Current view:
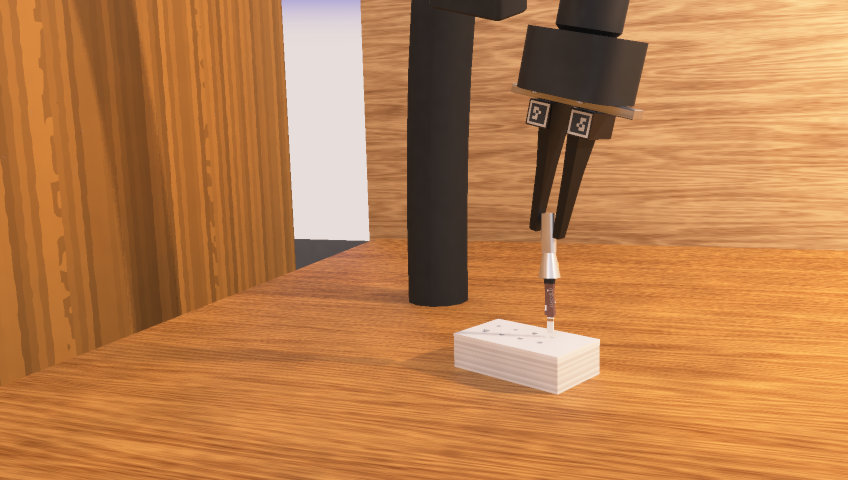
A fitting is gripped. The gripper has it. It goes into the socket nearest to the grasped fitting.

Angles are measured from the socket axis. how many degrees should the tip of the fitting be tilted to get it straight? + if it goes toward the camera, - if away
-7°

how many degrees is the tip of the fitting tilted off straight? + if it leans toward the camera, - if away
+7°

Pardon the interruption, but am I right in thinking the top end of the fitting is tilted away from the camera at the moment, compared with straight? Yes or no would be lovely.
Yes
